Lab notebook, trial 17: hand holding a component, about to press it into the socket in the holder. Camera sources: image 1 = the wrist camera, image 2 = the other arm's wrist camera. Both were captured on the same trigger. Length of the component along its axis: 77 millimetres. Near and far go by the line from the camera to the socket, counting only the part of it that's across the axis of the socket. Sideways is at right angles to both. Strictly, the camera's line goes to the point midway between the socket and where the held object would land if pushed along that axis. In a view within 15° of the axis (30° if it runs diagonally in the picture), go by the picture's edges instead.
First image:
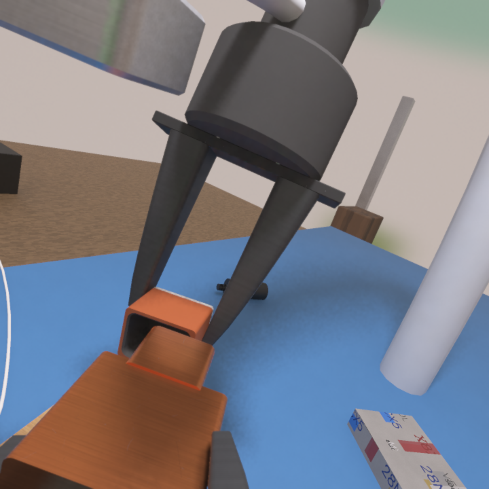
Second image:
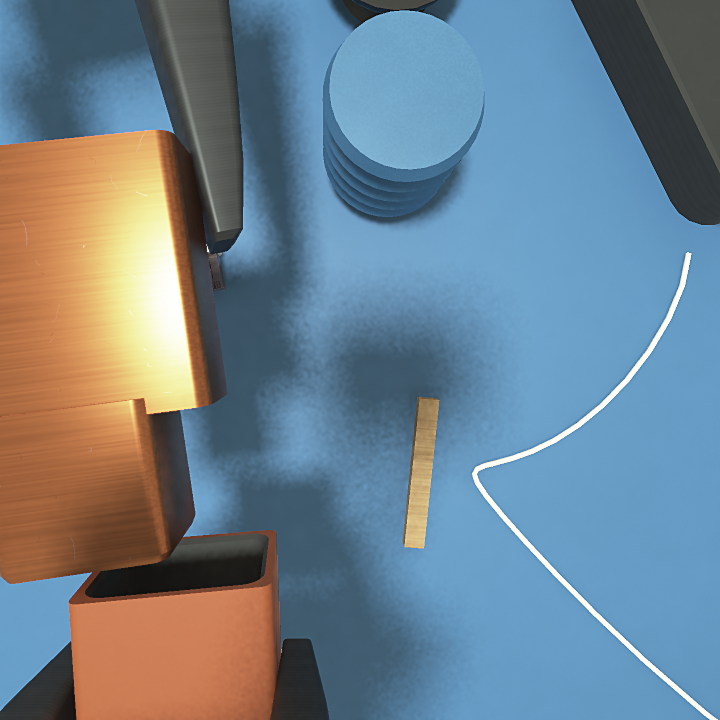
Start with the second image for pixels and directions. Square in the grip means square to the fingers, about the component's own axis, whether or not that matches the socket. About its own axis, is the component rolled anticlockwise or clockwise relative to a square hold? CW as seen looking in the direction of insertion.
Clockwise

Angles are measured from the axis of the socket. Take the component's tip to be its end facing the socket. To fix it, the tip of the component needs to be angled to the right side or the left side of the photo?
It needs to be angled to the left side.

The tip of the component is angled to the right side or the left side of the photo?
It is angled to the right side.

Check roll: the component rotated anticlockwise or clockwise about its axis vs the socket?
Clockwise

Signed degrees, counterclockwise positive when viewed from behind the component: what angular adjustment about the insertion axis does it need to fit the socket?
+4
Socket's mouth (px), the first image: (155, 344)
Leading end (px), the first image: (179, 354)
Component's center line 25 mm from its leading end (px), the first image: (161, 388)
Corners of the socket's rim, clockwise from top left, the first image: (130, 313), (190, 334), (180, 375), (122, 353)
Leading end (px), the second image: (108, 548)
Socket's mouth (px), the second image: (186, 561)
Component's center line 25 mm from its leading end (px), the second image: (89, 427)
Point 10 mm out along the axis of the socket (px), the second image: (183, 515)
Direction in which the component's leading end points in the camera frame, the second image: [0.12, 0.99, 0.07]
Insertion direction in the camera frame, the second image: [0.03, 1.00, 0.06]
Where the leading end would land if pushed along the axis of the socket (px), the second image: (110, 575)
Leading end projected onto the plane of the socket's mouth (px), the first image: (183, 348)
